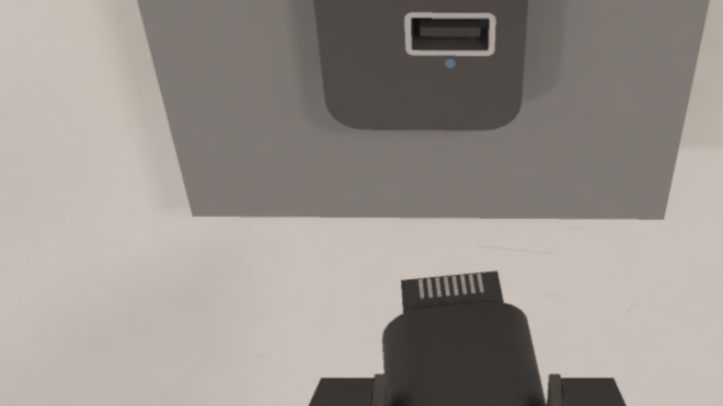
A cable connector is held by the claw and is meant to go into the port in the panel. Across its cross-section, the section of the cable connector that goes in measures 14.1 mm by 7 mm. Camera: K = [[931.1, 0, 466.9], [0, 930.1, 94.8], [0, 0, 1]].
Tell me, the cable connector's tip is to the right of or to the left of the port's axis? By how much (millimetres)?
Right, 0.8 mm

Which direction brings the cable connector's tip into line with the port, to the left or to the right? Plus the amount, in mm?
Left, 0.8 mm

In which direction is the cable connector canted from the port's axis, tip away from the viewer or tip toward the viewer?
Away

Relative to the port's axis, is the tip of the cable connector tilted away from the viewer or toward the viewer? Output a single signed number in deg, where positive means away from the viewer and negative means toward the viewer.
+2

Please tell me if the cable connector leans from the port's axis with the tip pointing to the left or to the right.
Left

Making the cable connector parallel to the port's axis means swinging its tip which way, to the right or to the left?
Right

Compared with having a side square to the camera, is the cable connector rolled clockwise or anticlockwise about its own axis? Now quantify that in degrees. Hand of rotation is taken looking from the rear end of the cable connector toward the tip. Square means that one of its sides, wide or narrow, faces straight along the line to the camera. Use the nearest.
Clockwise, 5 degrees

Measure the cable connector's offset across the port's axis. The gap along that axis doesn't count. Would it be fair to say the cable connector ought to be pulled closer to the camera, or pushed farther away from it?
pulled

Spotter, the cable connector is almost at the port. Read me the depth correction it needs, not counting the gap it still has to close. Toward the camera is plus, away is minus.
+6.7 mm

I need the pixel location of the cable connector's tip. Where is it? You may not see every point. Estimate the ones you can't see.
(449, 290)

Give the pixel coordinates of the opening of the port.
(450, 34)

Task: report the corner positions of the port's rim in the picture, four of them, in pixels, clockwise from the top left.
(410, 17), (489, 18), (488, 51), (411, 50)

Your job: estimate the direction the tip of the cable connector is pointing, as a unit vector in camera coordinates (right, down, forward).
[-0.12, -0.60, 0.79]

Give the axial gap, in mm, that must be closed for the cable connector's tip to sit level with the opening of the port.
55.1 mm

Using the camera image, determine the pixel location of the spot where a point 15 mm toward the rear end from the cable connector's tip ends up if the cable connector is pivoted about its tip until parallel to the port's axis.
(447, 379)

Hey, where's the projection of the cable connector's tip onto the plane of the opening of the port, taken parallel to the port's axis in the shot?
(453, 62)

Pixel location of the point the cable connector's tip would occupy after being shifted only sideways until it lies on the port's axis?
(444, 259)
